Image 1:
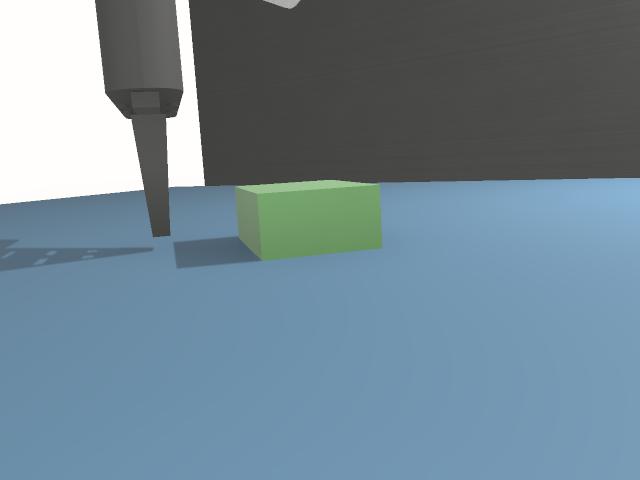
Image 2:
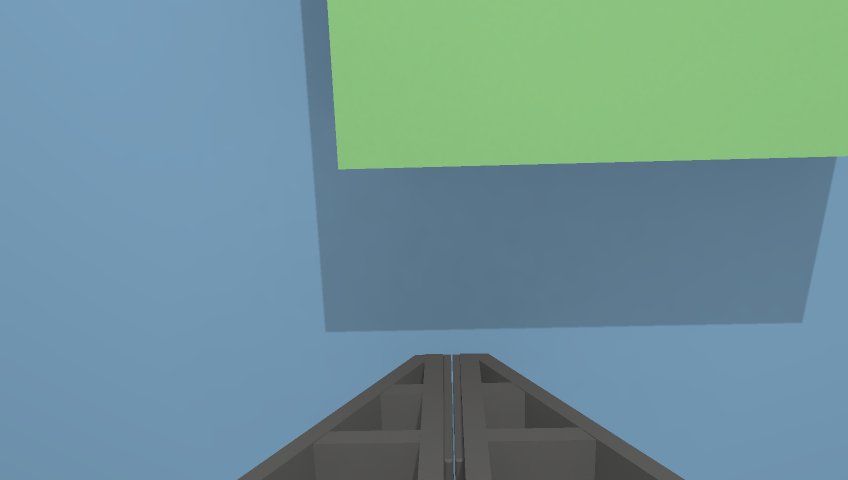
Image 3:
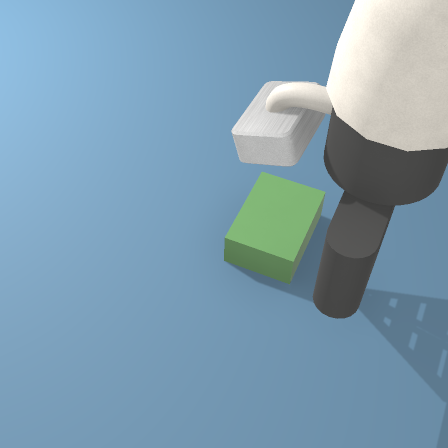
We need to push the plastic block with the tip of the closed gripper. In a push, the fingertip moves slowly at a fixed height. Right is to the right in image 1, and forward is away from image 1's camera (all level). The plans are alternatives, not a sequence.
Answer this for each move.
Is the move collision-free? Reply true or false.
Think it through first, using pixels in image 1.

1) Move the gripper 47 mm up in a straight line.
Path of the gripper's tip: (161, 235) to (151, 138)
Height above the table: 7 mm to 54 mm
Nothing is in the way.
Answer: true

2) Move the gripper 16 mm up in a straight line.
Path of the gripper's tip: (161, 235) to (158, 201)
Height above the table: 7 mm to 23 mm
Nothing is in the way.
Answer: true

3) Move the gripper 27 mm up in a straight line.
Path of the gripper's tip: (161, 235) to (156, 180)
Height above the table: 7 mm to 34 mm
Nothing is in the way.
Answer: true
